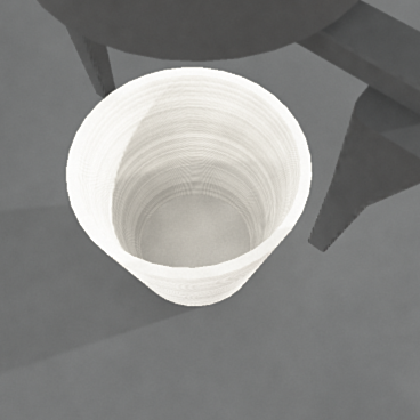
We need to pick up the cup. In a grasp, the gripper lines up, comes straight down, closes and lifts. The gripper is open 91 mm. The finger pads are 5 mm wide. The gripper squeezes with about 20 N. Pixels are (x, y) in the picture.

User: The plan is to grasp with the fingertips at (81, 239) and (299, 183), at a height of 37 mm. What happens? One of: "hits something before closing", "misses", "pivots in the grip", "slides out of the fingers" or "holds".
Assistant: holds
